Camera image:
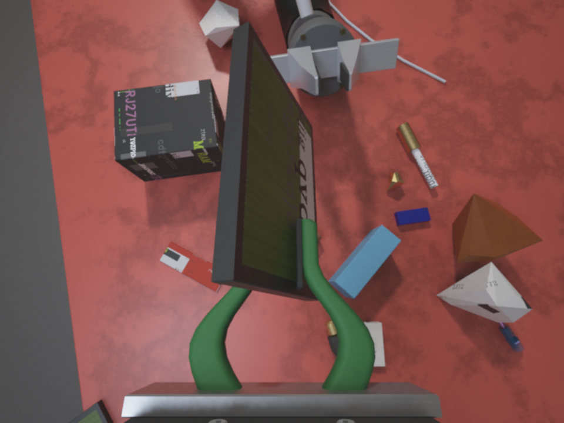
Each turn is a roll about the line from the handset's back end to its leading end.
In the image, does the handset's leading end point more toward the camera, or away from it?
away

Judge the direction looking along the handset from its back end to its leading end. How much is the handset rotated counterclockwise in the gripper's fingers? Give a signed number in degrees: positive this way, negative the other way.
25.8
